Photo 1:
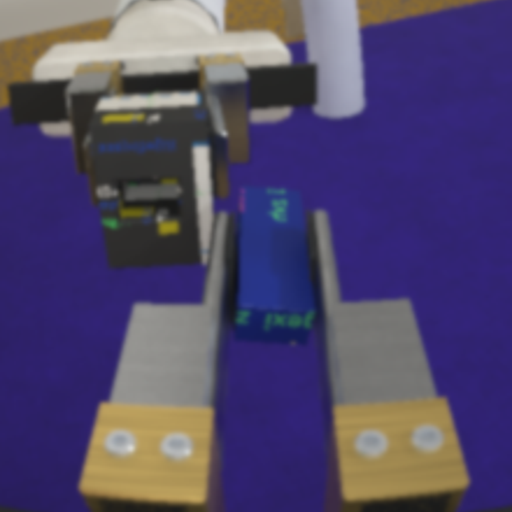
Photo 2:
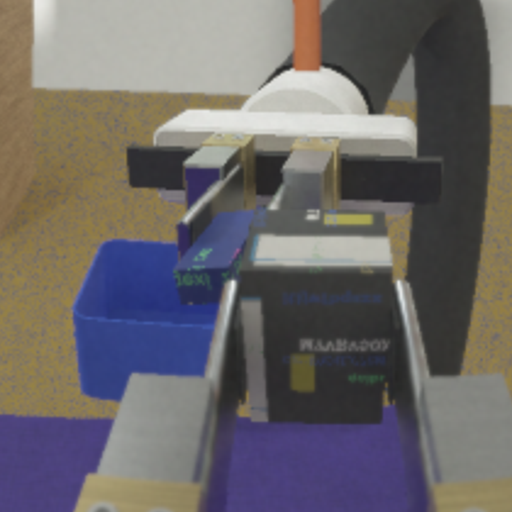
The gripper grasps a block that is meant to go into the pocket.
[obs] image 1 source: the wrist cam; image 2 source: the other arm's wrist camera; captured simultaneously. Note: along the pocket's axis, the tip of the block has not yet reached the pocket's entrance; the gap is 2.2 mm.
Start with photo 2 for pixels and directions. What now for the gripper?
Swing the block's back end 7 degrees to the left and 6 degrees nearer to the camera, pivoting on its leading end. Turn it 8 degrees anticlockwise, as seen from its back end. Move the block 31.5 mm to the right and 8.3 mm nearer to the camera. Then push it straight in.
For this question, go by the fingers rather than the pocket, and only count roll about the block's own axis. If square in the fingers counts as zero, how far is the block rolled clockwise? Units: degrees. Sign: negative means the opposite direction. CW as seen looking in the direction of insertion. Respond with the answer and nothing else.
8
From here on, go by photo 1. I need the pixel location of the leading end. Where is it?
(268, 204)
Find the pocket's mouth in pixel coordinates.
(147, 201)
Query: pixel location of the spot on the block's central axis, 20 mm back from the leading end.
(270, 249)
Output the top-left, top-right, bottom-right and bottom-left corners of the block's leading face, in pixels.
(241, 185), (299, 190), (294, 222), (237, 217)
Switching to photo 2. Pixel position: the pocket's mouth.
(327, 287)
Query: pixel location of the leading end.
(204, 286)
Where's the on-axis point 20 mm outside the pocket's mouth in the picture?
(328, 248)
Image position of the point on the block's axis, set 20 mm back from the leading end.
(223, 257)
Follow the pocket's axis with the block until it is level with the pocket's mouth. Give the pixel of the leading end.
(202, 291)
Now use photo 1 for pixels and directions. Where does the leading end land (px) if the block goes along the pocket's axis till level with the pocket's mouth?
(267, 201)
